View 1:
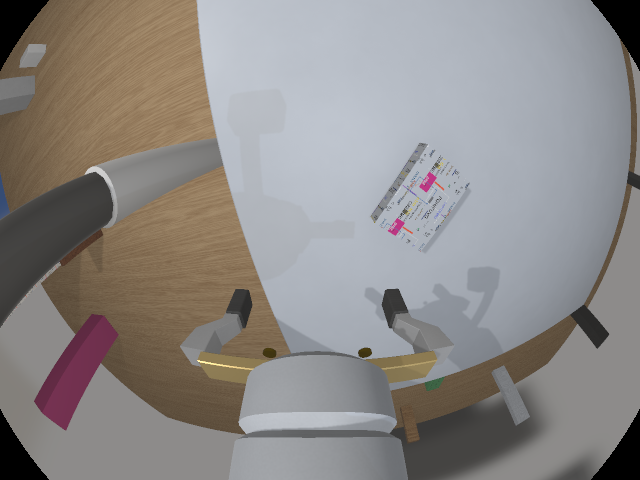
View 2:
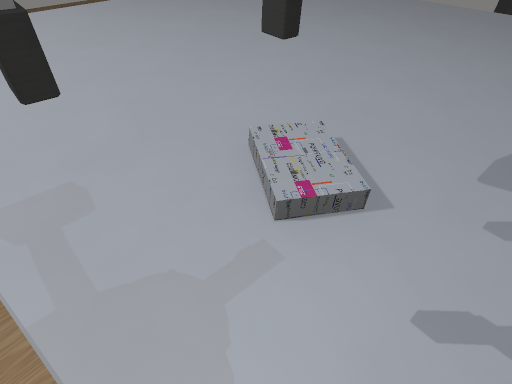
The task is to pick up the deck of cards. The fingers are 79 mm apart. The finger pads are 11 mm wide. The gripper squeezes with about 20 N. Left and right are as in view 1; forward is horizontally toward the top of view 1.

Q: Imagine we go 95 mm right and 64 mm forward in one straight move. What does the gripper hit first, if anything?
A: Nothing
